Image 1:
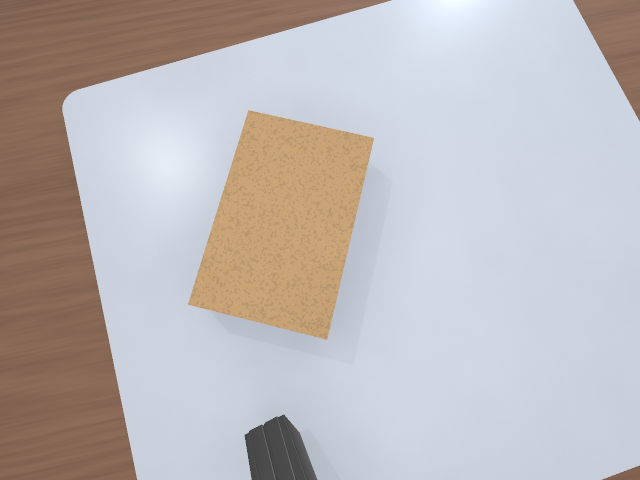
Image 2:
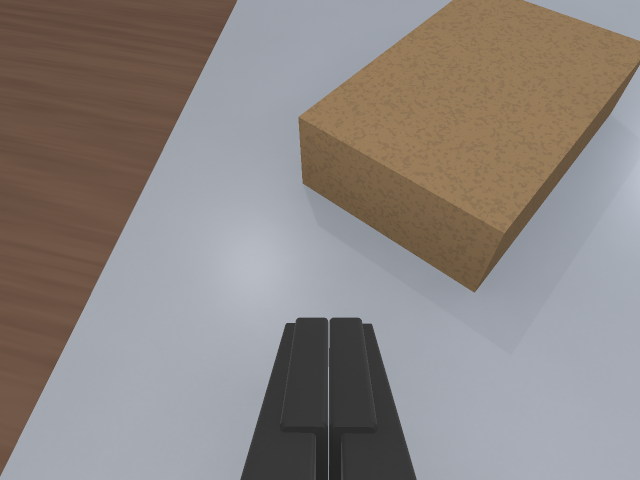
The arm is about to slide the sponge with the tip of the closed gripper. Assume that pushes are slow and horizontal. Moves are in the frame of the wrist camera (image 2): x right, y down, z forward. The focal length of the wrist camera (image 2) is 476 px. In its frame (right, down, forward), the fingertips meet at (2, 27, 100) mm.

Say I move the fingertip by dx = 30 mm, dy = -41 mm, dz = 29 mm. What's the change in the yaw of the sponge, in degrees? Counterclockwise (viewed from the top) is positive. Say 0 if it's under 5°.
0

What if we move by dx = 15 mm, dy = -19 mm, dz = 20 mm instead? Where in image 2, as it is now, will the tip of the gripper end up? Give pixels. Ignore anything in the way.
(384, 272)
